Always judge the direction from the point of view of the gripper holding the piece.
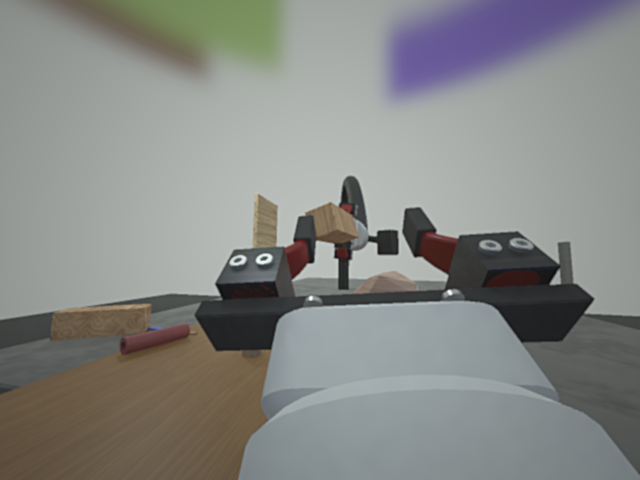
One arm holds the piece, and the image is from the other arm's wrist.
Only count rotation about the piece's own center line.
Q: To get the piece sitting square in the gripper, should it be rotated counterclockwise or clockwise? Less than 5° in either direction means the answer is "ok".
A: Counterclockwise
